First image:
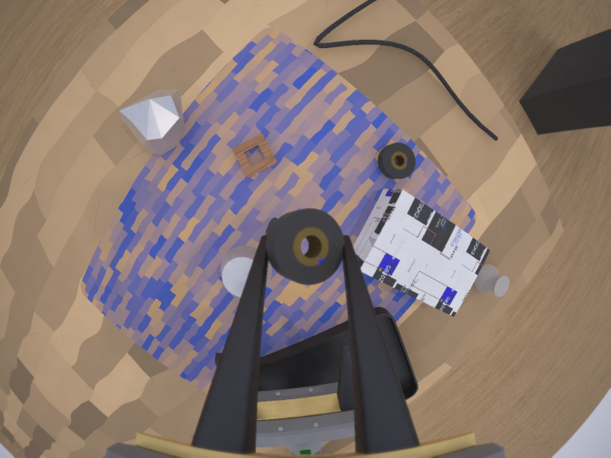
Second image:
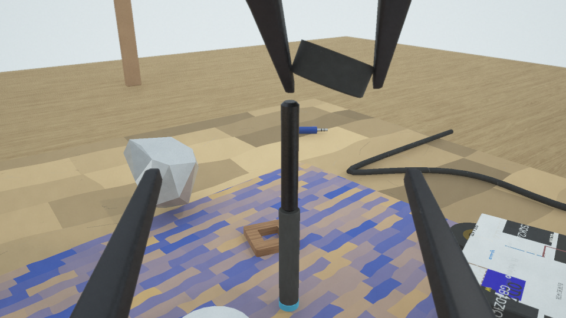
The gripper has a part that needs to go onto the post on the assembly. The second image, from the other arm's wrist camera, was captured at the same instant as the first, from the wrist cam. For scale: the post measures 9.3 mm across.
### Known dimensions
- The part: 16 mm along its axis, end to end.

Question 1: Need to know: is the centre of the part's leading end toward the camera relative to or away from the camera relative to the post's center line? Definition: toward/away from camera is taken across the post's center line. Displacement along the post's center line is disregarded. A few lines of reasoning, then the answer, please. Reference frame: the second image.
The second image: leading end at (326, 84), post at (290, 101)
The first image: leading end at (299, 245), post at (268, 250)
Let g be the gap along the axis, d the offset away from the second image's camera, and s the offset to the right in the second image
s ≈ 17.5 mm
In the second image it looks 8.3 mm out along the axis: 0.97 g + 0.26 d - 0.01 s = 8.3
In the first image it looks -6.7 mm out along the axis: 0.23 g - 0.93 d - 0.3 s = -6.7
Solving: g = 7.8 mm, d = 3.5 mm
=> Away
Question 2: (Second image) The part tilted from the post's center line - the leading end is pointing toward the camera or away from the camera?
Toward
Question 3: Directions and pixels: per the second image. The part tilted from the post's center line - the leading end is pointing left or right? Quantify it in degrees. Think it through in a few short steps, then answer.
Leading end at (326, 84)
10 mm back along its center line: (333, 65)
If it were straight, that would be at (326, 64)
The difference has a component of 7.0 px right
At about 2.07 px/mm, that's 7.0 / 2.07 = 3.4 mm
Its back end leans asin(3.4 / 10) = 20° that way, so its leading end points left
=> Left, 20°
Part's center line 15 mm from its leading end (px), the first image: (310, 246)
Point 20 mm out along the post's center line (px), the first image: (266, 259)
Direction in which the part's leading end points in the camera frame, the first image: [-0.40, 0.02, 0.92]
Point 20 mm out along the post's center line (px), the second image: (290, 60)
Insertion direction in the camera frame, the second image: [0.00, 0.92, 0.39]
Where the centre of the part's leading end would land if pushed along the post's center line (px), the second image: (325, 100)
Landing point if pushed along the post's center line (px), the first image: (298, 242)
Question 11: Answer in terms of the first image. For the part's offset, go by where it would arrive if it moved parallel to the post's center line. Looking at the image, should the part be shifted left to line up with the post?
Yes
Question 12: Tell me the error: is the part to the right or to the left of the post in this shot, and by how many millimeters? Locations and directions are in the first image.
To the right, 17.3 millimeters
